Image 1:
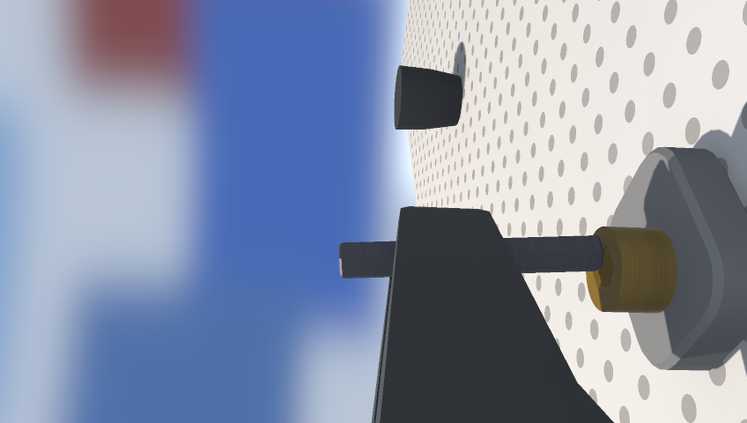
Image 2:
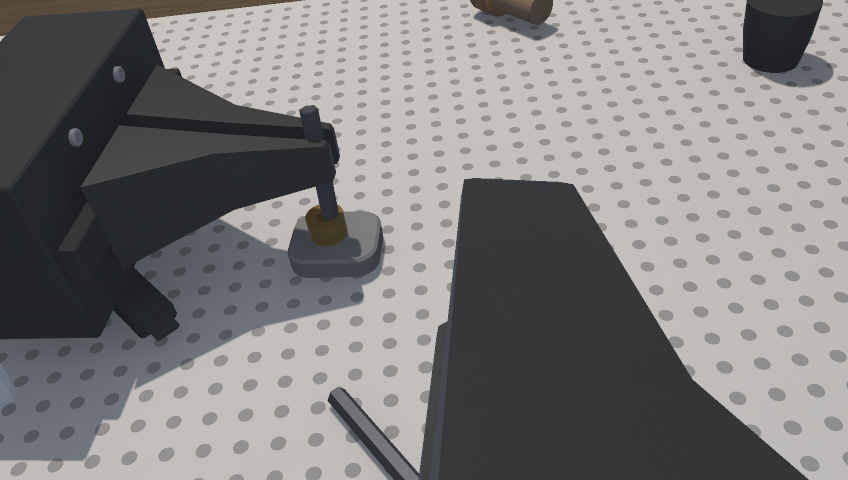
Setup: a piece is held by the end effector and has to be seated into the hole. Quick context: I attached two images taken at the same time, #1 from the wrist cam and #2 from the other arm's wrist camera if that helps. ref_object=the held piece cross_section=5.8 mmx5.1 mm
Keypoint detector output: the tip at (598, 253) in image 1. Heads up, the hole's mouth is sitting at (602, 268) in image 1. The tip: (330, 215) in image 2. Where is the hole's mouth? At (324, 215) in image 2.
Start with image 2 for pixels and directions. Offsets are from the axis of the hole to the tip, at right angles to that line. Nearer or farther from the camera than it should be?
nearer
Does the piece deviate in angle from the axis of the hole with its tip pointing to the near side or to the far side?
Near side
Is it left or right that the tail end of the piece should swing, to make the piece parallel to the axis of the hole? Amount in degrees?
2° left
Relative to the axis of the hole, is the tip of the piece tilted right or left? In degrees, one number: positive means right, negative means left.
-2
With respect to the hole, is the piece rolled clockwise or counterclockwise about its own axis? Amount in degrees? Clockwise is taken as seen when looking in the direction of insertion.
0°
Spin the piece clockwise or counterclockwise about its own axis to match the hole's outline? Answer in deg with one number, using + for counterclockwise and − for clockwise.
0
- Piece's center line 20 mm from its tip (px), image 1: (465, 257)
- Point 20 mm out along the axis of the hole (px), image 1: (470, 264)
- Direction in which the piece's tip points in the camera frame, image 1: [1.00, -0.03, 0.01]
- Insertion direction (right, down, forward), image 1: [1.00, 0.04, 0.08]
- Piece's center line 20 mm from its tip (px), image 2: (319, 163)
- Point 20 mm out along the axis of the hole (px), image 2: (312, 166)
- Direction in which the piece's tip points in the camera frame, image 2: [0.10, 0.80, 0.60]
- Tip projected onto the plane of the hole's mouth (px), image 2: (330, 216)
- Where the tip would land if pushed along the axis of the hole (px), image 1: (600, 253)
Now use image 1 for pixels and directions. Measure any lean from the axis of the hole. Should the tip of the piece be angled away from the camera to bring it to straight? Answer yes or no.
yes
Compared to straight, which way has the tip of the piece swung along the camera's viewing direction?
Toward the camera
